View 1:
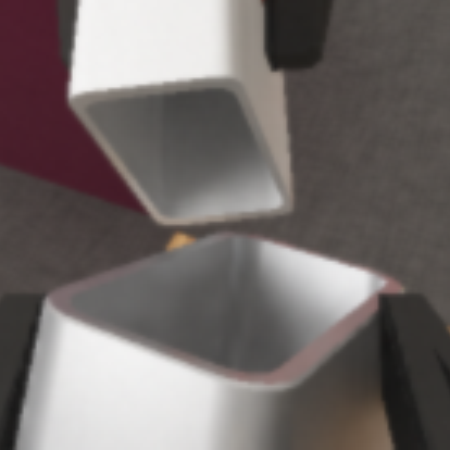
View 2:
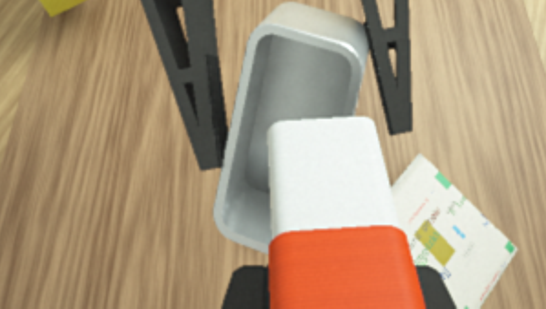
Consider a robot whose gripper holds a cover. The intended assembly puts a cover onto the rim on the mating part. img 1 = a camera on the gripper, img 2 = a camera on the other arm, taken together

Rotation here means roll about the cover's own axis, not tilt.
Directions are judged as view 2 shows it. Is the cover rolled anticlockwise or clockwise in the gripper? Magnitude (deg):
25° clockwise
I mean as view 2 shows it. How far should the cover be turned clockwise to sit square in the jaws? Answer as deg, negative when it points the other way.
-25
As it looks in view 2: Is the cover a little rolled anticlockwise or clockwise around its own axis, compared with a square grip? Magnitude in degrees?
25° clockwise
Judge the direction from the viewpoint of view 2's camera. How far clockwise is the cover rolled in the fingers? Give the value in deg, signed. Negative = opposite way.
25
